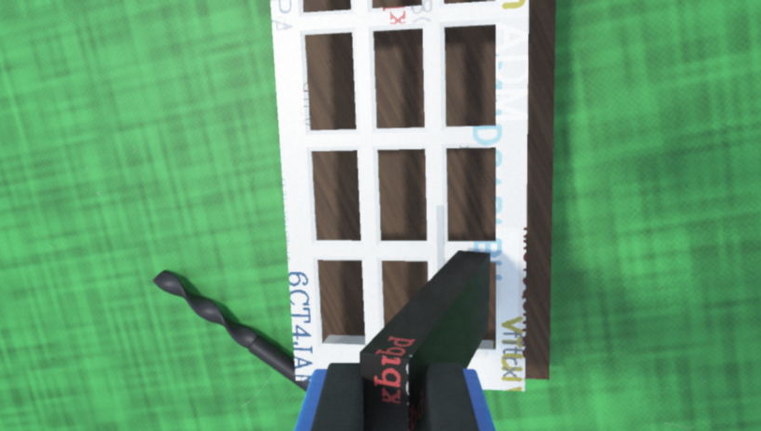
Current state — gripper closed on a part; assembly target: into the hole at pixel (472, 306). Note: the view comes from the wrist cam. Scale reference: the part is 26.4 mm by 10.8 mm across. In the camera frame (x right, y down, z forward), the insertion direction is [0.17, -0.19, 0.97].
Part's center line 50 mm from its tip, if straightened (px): [465, 346]
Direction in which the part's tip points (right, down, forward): [0.34, -0.21, 0.92]
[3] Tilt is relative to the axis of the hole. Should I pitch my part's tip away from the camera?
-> Yes.
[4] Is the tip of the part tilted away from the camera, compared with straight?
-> No
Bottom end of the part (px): [473, 289]
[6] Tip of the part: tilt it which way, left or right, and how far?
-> 10° to the left
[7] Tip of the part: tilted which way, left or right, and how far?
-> 10° to the right
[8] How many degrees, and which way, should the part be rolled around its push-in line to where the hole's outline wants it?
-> 2° counterclockwise.
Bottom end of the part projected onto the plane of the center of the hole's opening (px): [474, 282]
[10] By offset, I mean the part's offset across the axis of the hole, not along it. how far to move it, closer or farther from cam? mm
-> farther, 8.9 mm
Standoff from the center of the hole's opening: 8.0 mm
